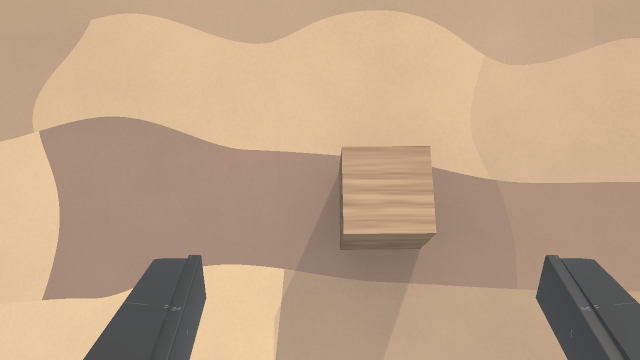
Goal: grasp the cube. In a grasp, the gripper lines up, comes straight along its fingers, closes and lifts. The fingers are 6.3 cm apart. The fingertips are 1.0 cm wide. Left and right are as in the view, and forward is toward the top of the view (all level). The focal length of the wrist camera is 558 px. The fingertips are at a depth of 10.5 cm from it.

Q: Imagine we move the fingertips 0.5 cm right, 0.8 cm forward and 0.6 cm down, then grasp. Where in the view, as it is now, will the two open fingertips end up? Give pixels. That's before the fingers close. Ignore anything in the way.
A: (236, 241) and (548, 241)

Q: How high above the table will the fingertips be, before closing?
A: 2.8 cm

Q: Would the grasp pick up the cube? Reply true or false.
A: false
